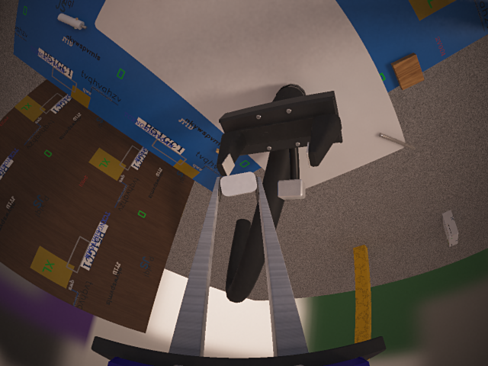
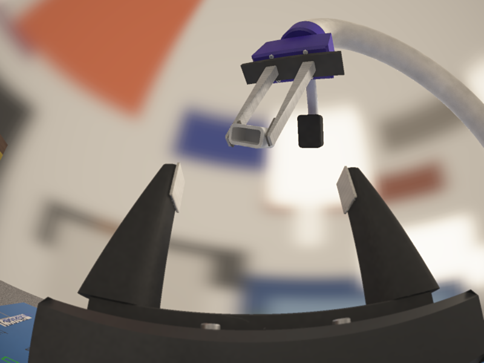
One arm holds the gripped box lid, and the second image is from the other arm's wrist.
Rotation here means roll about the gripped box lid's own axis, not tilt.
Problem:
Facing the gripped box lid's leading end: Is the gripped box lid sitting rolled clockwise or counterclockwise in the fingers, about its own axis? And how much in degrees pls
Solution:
Clockwise, 10 degrees
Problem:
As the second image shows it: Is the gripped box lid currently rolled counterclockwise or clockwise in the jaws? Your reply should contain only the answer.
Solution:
Clockwise
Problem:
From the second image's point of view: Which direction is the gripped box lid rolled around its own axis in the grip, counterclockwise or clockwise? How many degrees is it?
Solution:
Clockwise, 10 degrees
